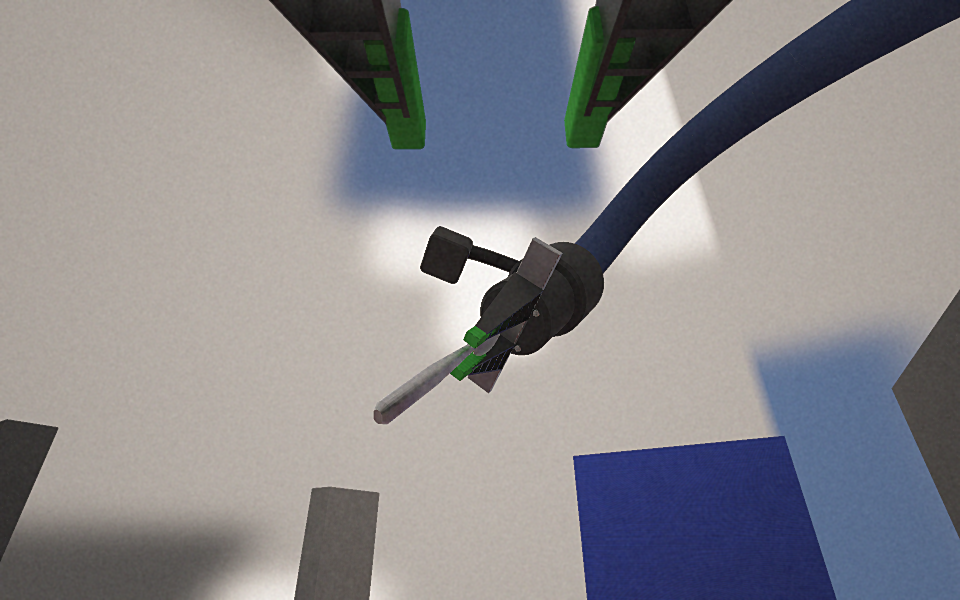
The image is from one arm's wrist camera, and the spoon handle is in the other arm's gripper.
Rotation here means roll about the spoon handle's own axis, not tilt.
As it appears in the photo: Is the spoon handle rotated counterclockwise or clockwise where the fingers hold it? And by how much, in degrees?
counterclockwise, 19 degrees
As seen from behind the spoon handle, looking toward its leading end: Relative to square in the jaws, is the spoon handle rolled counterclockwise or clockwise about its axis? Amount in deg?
clockwise, 19 degrees
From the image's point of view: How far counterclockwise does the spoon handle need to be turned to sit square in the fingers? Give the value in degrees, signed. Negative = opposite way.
-19
